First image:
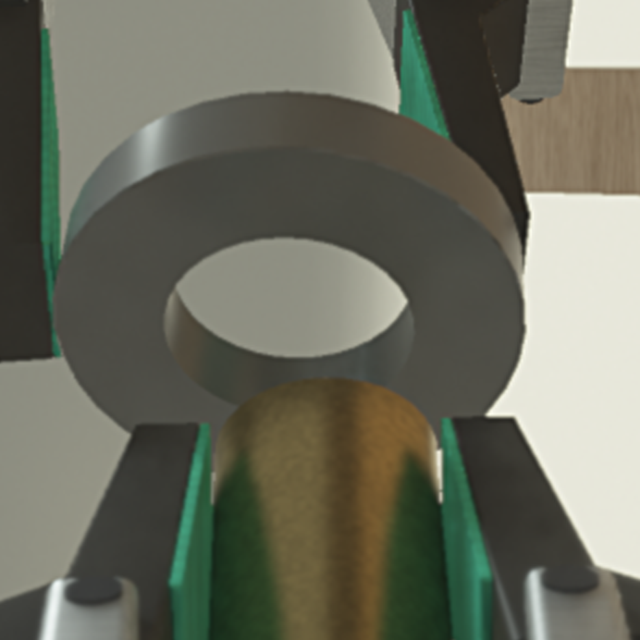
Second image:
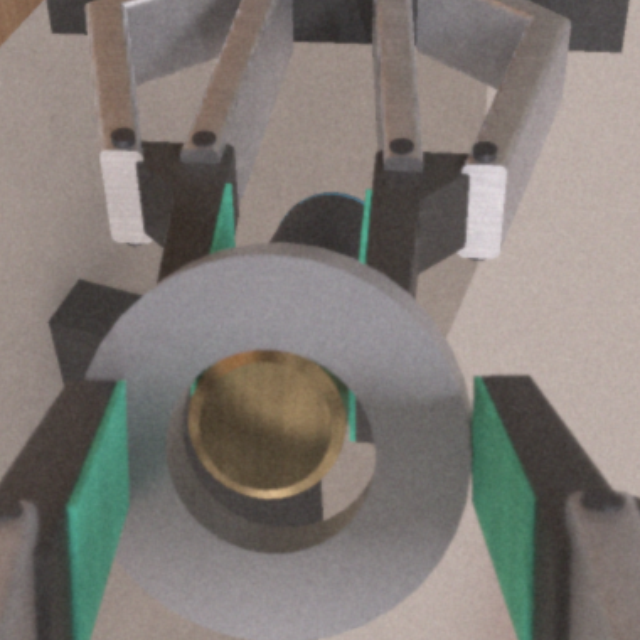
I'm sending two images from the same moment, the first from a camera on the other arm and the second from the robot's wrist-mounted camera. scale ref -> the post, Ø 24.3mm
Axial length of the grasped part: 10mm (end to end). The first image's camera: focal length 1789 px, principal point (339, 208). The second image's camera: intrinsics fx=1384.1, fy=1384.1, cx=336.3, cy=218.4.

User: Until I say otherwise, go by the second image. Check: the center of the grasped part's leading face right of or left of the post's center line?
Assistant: Right

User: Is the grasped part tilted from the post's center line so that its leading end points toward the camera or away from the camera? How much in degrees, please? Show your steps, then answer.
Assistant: If it were straight, the grasped part would be seen about 20° from end-on
It's seen about 20° from end-on
Its back end leans 20 - 20 = 0°
Answer: 0°

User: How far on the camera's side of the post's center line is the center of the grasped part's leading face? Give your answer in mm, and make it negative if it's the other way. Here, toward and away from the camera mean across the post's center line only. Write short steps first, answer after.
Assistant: The second image: leading end at (281, 431), post at (265, 427)
The first image: leading end at (289, 331), post at (325, 441)
Let g be the gap along the axis, d the offset away from the second image's camera, and s the offset to the right in the second image
s ≈ 2.4 mm
In the second image it looks -0.3 mm out along the axis: 0.34 g + 0.94 d - 0.02 s = -0.3
In the first image it looks 12.7 mm out along the axis: 0.74 g - 0.64 d - 0.2 s = 12.7
Solving: g = 13.4 mm, d = -5.1 mm
Answer: 5.1

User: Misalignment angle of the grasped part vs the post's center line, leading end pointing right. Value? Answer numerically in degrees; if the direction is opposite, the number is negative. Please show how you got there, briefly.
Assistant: Leading end at (281, 431)
10 mm back along its center line: (269, 453)
If it were straight, that would be at (273, 455)
The difference has a component of 4.0 px left
At about 7.44 px/mm, that's 4.0 / 7.44 = 0.5 mm
Its back end leans asin(0.5 / 10) = 3° that way, so its leading end points right
Answer: 3
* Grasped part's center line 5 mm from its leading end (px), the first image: (291, 300)
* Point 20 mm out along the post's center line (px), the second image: (247, 473)
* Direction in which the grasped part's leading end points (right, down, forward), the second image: [0.12, -0.15, 0.98]
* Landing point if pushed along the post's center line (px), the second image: (291, 402)
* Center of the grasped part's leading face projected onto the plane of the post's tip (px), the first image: (289, 416)
